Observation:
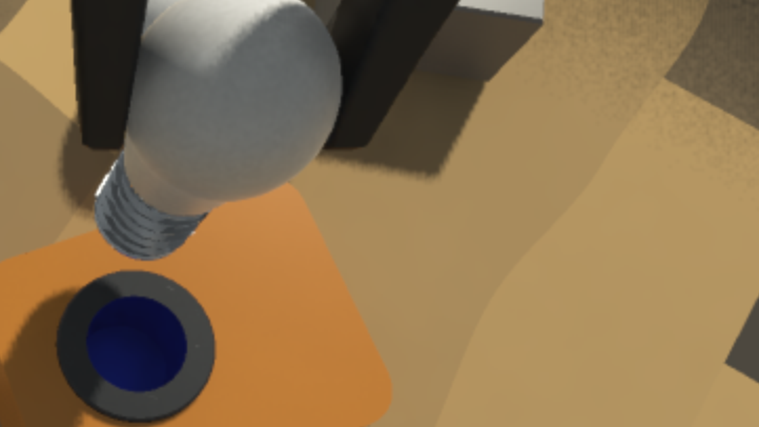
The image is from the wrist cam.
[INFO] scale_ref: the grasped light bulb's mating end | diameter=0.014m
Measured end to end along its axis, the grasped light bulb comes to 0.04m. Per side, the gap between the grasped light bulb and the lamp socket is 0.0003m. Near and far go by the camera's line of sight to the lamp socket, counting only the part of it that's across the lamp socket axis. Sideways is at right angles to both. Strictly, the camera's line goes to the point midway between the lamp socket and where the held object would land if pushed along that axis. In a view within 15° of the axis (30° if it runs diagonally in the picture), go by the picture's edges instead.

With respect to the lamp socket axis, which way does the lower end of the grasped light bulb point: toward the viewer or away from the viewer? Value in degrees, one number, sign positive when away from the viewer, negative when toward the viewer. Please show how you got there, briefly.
Lower end at (139,217)
30 mm back along its center line: (233,89)
If it were straight, that would be at (192,98)
The difference has a component of 28.1 px away from the viewer
At about 8.22 px/mm, that's 28.1 / 8.22 = 3.4 mm
Its tail end leans asin(3.4 / 30) = 7° that way, so its lower end points toward the viewer
So: -7
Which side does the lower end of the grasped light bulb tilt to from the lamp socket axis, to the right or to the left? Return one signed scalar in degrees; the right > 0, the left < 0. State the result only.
-7
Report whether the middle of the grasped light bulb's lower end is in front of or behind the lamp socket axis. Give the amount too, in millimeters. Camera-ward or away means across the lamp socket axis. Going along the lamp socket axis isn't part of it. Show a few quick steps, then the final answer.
Lower end at (139,217), lamp socket at (136,343)
Gap along the axis ≈ 10.1 mm
Pushed straight in, it lands at (127,246)
Its miss has a component of 82.8 px away from the viewer
Scale that way ≈ 6.4 px/mm
Offset = 82.8 / 6.4 = 12.9 mm
So: Behind, 12.9 mm
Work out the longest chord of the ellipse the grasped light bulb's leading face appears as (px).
97 px
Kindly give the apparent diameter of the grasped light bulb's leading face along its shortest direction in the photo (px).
83 px
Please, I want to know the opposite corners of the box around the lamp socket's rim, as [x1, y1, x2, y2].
[86, 295, 187, 392]
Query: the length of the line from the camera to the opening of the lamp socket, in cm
13.8 cm
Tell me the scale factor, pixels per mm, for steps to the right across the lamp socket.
7.0
